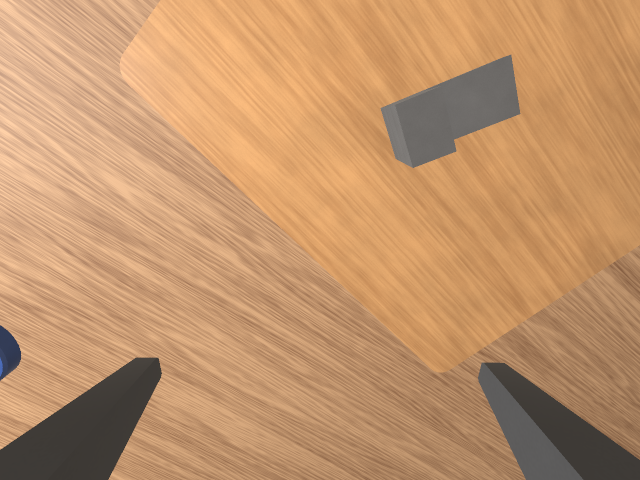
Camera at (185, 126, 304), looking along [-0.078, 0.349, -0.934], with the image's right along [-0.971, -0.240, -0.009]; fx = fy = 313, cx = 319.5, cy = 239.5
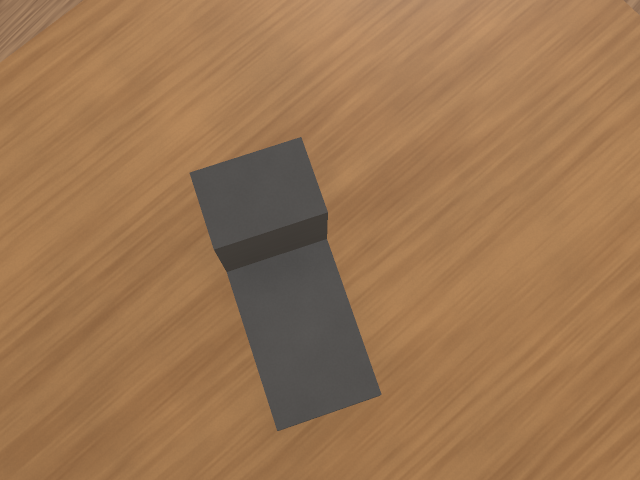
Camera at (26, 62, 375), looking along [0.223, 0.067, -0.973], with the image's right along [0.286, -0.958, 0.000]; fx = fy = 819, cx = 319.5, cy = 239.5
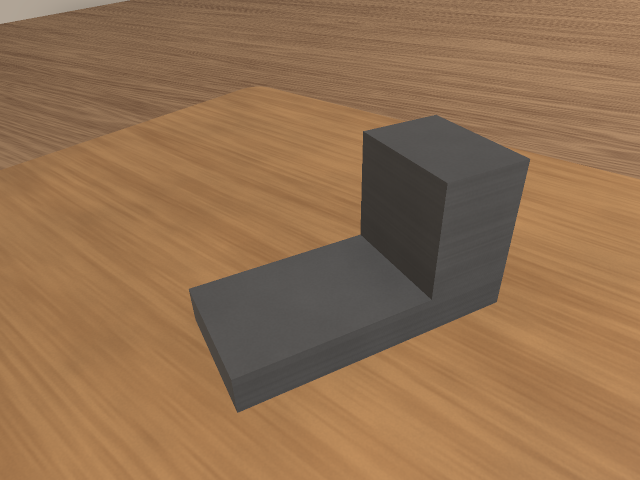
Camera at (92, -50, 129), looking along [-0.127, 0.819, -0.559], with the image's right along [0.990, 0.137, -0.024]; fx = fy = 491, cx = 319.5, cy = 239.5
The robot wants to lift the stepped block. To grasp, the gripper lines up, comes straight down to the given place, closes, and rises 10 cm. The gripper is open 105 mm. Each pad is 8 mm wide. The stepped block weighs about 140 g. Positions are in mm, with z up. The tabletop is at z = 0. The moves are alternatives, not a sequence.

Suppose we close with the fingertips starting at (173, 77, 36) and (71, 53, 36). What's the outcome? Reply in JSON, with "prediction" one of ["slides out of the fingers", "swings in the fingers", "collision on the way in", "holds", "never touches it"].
{"prediction": "never touches it"}

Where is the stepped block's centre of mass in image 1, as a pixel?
(434, 118)

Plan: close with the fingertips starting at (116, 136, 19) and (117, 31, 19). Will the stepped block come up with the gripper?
No.

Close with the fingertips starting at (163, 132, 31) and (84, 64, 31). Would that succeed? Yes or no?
Yes

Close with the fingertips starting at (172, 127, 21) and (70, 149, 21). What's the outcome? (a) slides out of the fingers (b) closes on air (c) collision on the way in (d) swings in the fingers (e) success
a

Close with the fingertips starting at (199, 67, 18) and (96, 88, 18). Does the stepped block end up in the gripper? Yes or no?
No

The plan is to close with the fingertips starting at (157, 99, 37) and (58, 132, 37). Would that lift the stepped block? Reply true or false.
true

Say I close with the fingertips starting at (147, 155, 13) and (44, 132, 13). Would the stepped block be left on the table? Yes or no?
Yes
